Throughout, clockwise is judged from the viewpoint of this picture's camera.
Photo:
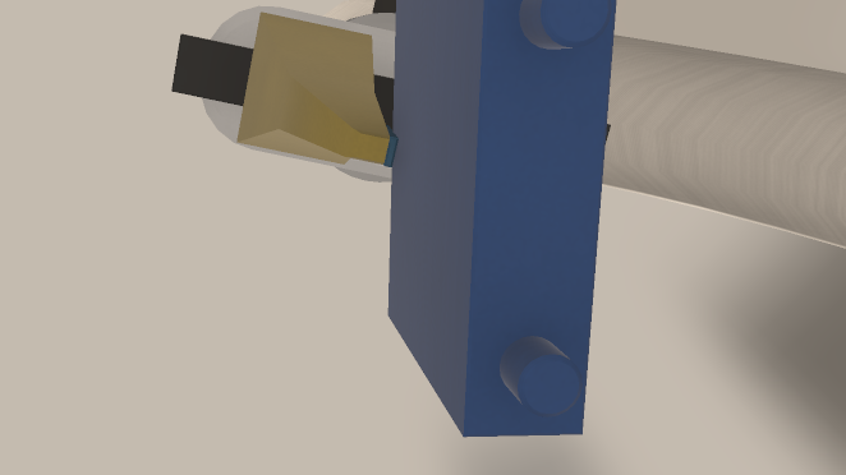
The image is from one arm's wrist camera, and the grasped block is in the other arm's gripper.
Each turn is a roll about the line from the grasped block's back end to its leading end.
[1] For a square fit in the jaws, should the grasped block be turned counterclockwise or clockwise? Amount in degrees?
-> Clockwise, 11 degrees
